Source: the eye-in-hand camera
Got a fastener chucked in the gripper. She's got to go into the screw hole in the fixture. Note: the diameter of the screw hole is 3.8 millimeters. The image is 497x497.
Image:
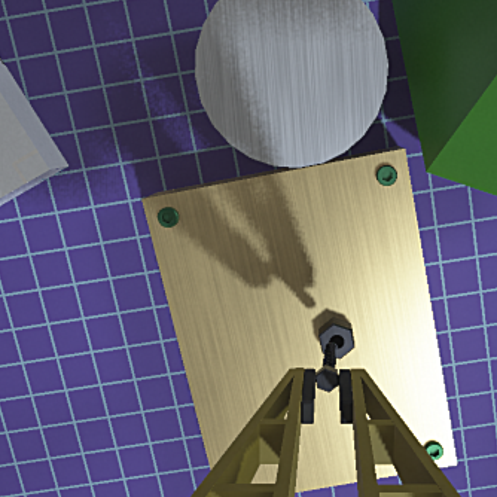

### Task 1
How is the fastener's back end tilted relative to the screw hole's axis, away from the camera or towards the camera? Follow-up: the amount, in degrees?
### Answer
0 degrees

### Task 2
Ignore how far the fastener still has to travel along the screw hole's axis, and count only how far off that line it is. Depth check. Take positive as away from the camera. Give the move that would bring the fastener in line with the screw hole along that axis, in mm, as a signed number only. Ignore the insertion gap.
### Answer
+1.6

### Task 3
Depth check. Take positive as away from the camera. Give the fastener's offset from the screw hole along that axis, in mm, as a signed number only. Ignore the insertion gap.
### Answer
-1.6

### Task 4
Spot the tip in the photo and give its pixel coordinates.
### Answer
(331, 347)

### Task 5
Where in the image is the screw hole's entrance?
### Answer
(336, 341)

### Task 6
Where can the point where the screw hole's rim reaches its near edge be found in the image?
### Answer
(336, 334)

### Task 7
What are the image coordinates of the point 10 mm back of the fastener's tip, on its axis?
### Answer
(329, 363)

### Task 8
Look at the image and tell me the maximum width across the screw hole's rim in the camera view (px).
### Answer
15

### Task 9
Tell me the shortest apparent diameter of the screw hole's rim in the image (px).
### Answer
15

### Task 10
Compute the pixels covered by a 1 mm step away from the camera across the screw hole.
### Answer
3.8

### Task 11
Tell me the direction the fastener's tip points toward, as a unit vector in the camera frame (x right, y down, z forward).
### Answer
[0.04, -0.21, 0.98]

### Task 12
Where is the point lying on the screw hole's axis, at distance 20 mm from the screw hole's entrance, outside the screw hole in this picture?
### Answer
(338, 373)

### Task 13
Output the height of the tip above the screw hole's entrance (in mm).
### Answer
8.2

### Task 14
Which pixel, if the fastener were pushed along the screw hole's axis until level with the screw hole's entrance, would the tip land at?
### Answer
(331, 335)

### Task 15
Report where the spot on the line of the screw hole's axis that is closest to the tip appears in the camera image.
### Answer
(337, 354)

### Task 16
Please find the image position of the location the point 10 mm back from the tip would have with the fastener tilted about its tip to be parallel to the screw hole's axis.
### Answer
(331, 364)
